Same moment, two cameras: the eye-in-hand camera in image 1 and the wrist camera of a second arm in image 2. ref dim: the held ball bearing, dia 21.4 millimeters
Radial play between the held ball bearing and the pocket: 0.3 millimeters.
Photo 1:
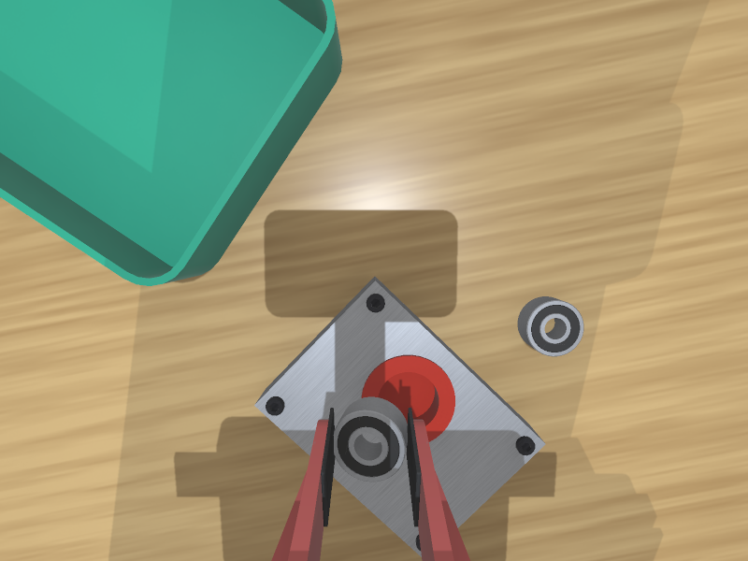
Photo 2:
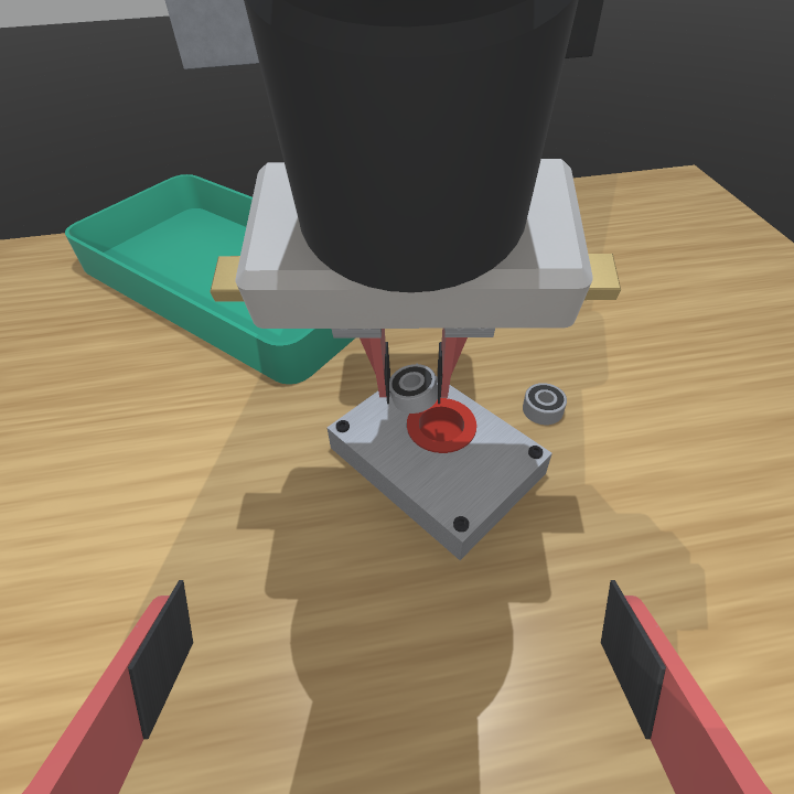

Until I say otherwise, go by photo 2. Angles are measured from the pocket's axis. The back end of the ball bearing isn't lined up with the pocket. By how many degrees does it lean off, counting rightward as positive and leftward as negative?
-11°
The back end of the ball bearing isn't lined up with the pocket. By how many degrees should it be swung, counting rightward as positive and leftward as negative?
+11°
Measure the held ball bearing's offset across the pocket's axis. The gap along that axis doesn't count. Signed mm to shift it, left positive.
-12.4 mm
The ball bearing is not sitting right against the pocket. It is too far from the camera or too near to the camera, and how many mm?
Too near to the camera, by 0.8 mm.
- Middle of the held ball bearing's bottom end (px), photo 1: (373, 430)
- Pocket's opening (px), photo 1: (408, 401)
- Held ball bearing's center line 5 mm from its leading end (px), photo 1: (370, 438)
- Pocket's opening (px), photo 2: (441, 423)
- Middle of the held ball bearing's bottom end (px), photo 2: (415, 395)
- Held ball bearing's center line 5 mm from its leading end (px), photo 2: (413, 387)
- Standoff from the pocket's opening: 20.2 mm
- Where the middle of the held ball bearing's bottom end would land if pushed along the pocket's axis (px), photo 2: (415, 424)
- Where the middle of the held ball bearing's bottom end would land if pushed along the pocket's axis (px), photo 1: (373, 403)
